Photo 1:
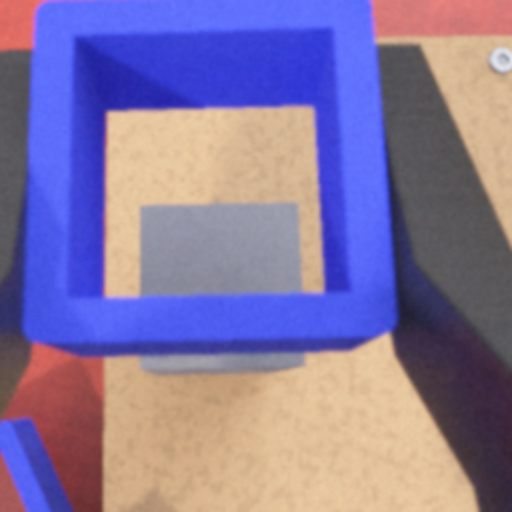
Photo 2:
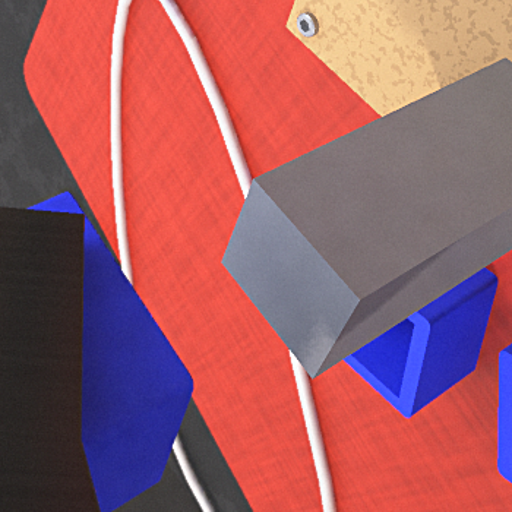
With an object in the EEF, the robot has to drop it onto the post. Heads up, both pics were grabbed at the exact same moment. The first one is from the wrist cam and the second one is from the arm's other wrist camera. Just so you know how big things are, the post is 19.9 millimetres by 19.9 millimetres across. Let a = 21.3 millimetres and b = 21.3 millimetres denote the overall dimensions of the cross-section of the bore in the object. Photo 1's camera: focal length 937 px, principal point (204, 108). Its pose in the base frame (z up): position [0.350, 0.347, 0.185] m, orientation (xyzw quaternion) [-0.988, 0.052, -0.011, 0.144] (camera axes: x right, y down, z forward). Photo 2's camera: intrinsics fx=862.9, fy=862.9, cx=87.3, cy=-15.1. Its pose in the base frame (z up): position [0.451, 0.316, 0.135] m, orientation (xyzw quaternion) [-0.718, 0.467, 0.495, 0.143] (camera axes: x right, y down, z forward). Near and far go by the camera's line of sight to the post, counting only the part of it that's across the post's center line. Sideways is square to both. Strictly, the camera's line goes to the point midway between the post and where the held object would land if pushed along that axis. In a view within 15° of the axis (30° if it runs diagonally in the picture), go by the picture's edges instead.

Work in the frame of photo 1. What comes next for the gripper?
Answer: Swing the object's tail end 2 deg to the right, pivoting on its leading end. Move the object 1.5 mm to the right and 4.6 mm toward the bottom of the picture. Then push it straight on.
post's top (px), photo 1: (221, 283)
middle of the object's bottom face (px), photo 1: (211, 211)
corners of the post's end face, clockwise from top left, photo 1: (139, 204), (298, 202), (306, 366), (139, 369)
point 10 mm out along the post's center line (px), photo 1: (223, 274)
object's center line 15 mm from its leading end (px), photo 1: (207, 175)
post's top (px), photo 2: (283, 279)
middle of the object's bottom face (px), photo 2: (114, 335)
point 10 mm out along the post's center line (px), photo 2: (225, 311)
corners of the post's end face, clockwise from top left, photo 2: (253, 178), (360, 300), (312, 379), (221, 262)
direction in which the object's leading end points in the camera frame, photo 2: [0.86, -0.27, 0.43]
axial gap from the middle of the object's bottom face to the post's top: 23.9 mm
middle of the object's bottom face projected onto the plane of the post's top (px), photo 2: (258, 257)
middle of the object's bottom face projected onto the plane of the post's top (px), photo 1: (209, 246)
